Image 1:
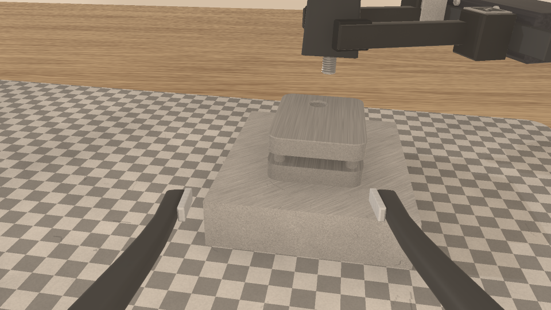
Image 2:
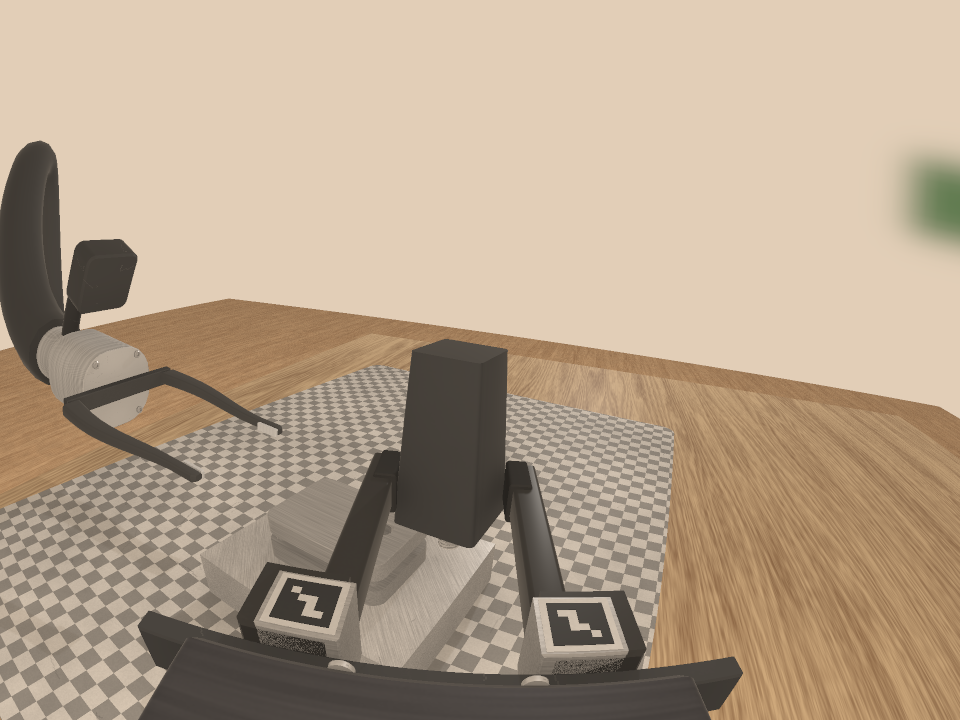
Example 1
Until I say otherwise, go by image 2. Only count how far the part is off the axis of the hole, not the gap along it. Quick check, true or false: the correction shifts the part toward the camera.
False

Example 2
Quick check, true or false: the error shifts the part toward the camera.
True

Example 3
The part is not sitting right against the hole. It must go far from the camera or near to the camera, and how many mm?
Far from the camera, by 18 mm.

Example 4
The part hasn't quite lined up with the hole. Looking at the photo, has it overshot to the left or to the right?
It has overshot to the right.
